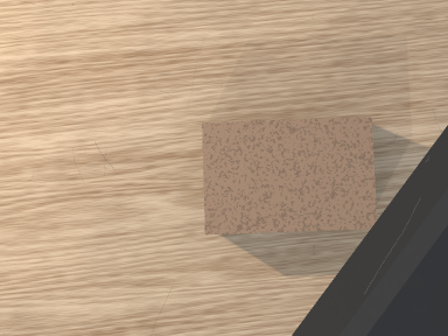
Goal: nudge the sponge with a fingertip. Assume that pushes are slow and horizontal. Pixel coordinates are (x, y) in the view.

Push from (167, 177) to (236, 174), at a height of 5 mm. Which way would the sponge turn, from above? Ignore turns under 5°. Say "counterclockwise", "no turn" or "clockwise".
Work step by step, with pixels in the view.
In the view, it goes mostly right.
The center of mass is at (287, 174).
The push's line passes through the center of mass.
Pushing right, through the center of mass, slides it with almost no turn.
Answer: no turn
